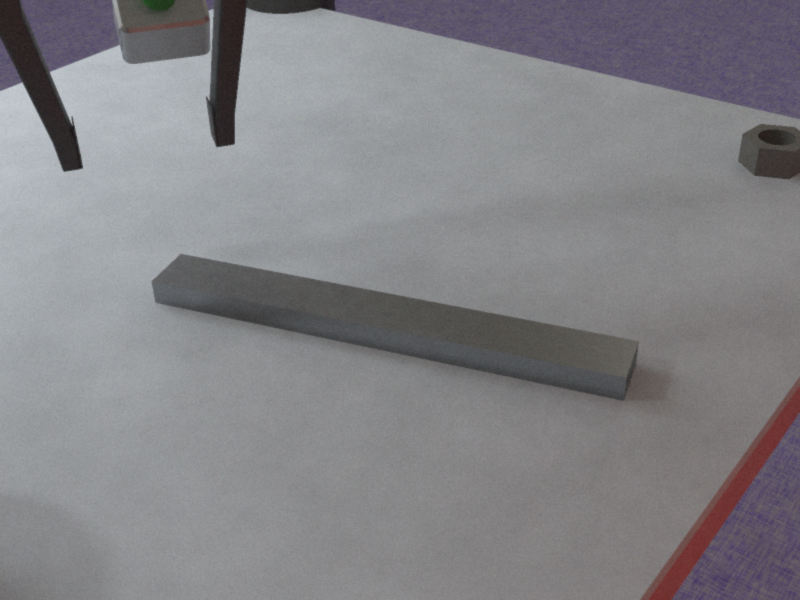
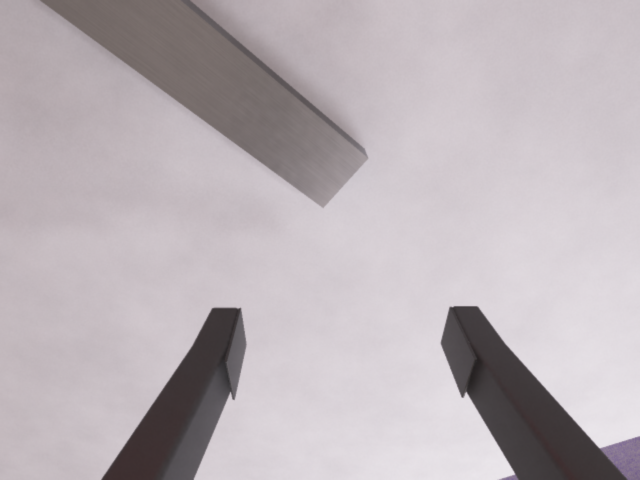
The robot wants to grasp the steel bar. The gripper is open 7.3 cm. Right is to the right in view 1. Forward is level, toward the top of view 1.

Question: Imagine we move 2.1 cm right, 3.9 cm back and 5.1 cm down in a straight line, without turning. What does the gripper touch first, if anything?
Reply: Nothing
